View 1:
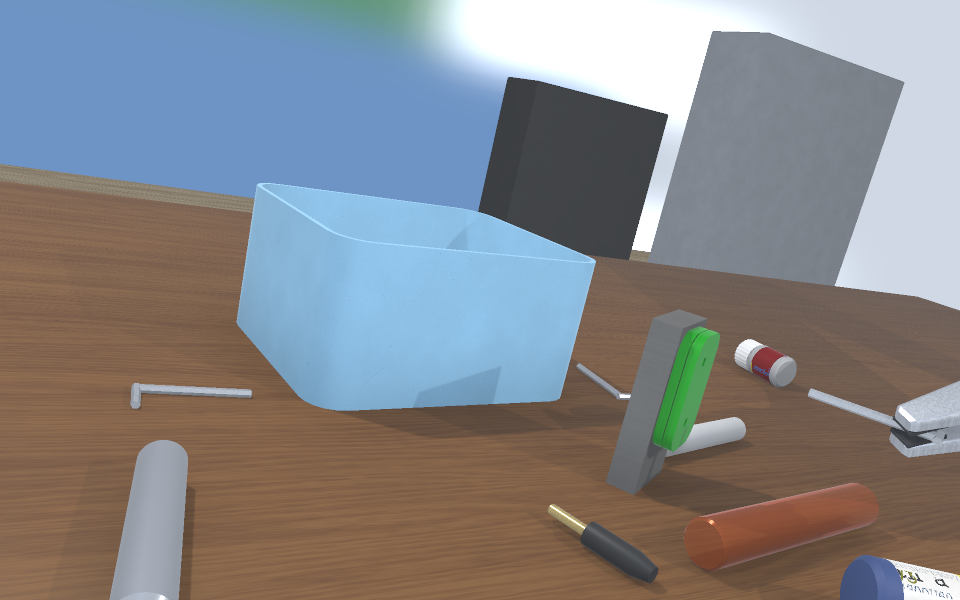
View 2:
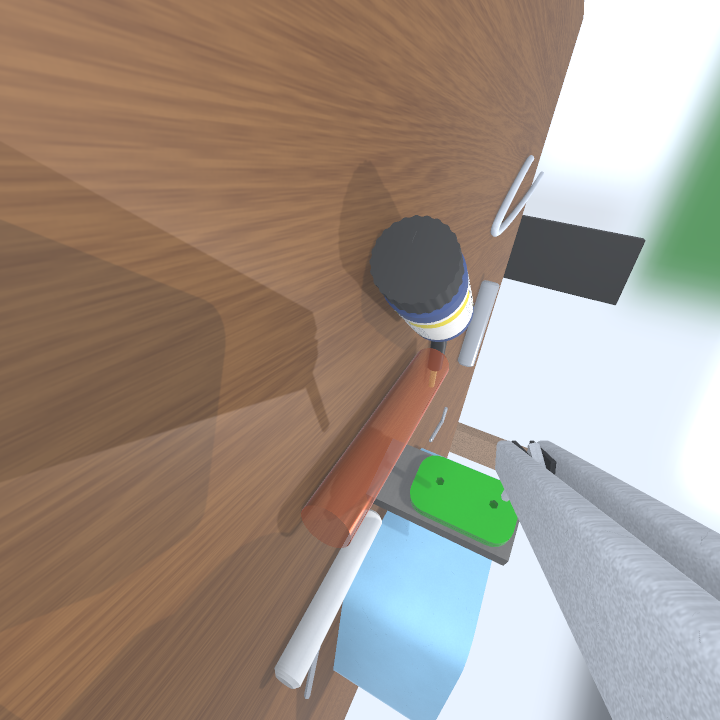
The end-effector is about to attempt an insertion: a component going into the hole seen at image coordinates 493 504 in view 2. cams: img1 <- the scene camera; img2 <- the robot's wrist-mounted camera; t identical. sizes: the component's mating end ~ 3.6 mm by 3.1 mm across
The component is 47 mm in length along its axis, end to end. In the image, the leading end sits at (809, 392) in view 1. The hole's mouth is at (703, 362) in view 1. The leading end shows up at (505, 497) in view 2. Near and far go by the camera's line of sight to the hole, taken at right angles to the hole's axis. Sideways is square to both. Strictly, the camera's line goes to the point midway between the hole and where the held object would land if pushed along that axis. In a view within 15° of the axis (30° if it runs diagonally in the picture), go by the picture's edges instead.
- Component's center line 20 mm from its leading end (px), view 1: (863, 411)
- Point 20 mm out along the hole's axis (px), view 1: (752, 379)
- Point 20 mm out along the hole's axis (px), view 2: (501, 490)
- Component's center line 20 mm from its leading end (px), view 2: (516, 479)
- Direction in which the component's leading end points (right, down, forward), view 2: [0.09, 0.58, 0.81]
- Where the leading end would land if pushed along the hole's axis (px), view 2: (488, 523)
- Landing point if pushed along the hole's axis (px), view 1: (710, 357)
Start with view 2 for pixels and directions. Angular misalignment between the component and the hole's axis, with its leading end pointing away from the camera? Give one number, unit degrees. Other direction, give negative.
0
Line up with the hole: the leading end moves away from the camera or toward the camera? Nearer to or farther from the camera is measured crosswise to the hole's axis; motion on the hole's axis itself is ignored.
Away
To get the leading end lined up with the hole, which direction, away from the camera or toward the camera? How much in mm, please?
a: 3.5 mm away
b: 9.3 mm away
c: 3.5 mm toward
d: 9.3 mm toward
b
